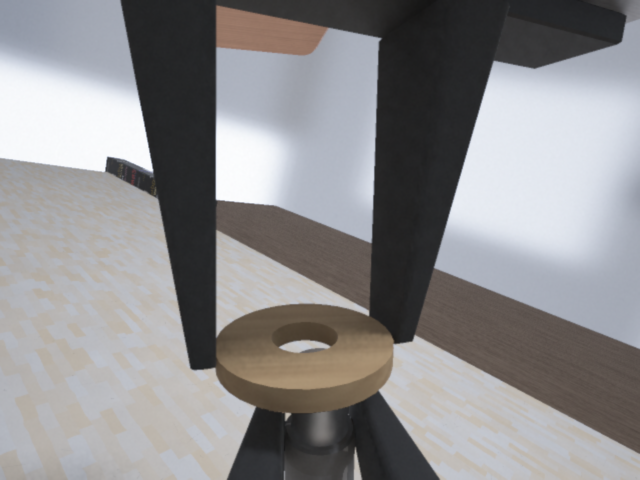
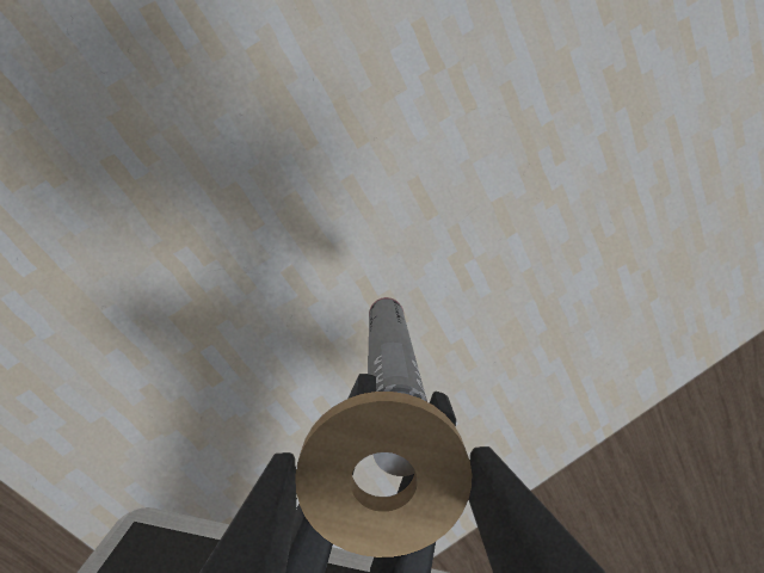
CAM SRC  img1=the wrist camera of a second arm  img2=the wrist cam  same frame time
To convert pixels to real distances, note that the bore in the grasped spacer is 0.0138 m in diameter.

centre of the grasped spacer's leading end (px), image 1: (304, 356)
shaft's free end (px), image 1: (320, 362)
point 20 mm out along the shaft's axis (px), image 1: (321, 276)
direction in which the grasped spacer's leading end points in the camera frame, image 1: [-0.01, 0.98, 0.20]
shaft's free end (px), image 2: (402, 450)
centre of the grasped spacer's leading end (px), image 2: (383, 468)
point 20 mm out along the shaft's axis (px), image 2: (409, 516)
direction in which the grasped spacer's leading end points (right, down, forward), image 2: [-0.02, -0.21, 0.98]
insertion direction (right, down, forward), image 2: [-0.02, -0.21, 0.98]
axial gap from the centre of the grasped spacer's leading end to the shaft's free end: 3.5 mm
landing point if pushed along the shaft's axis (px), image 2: (383, 458)
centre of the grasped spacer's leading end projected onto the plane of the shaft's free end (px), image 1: (304, 371)

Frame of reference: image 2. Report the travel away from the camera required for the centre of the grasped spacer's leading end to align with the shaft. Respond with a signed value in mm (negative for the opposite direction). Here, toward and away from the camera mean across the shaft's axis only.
-1.7

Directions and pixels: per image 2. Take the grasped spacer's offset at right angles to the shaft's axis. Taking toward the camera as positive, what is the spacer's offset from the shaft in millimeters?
-1.7 mm

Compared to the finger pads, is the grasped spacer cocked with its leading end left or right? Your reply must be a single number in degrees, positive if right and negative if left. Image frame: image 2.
2
